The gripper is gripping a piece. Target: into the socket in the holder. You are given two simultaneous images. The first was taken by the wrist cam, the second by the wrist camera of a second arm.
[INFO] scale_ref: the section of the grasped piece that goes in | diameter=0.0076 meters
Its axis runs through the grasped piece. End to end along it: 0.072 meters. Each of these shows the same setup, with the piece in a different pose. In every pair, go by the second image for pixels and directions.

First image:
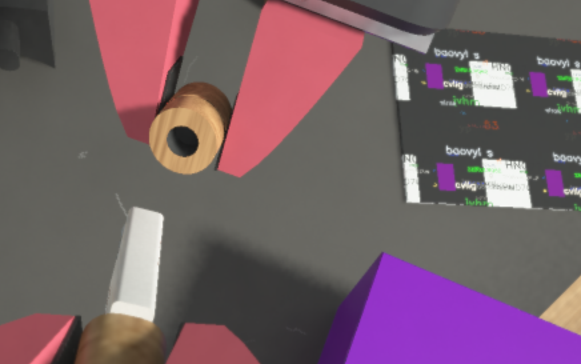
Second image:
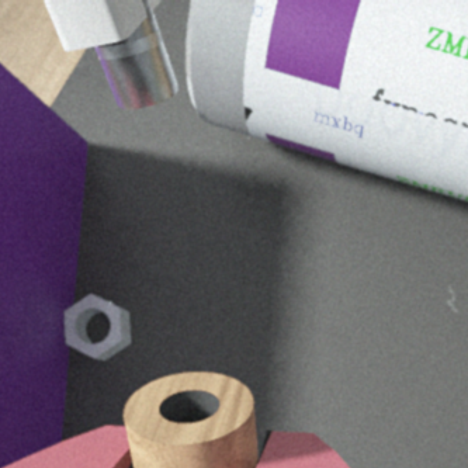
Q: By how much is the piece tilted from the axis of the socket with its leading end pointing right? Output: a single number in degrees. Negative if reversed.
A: 12.5

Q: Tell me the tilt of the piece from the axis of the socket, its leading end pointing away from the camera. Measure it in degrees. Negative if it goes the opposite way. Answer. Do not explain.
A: 0.3

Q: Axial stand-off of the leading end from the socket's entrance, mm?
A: 41 mm

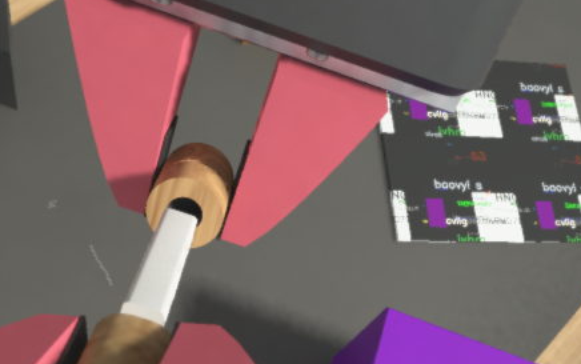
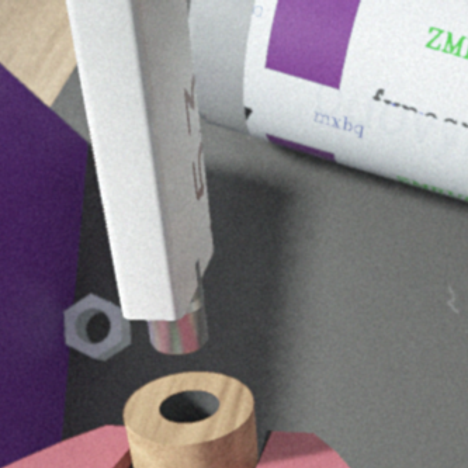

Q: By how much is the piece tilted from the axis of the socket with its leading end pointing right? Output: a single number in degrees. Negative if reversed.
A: 0.0

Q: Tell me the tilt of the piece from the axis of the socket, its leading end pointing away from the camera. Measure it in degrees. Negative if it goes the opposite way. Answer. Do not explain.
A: 0.0

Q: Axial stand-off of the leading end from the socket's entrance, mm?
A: 11 mm

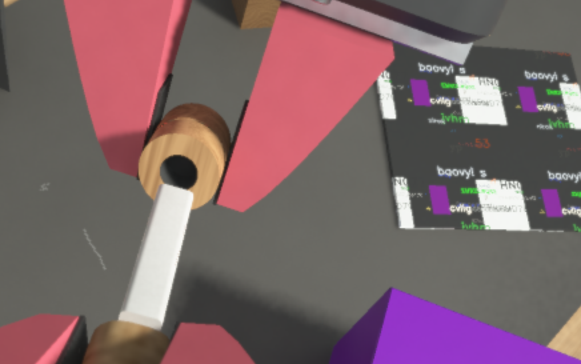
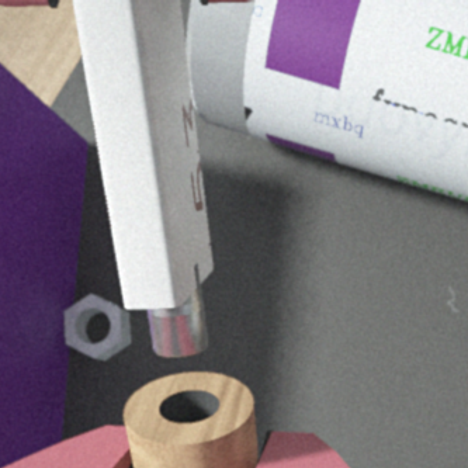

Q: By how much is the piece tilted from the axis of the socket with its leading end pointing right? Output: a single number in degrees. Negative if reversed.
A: 0.2

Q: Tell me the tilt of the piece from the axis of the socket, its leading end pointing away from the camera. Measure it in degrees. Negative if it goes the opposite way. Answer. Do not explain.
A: -12.2

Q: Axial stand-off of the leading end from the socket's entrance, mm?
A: 8 mm
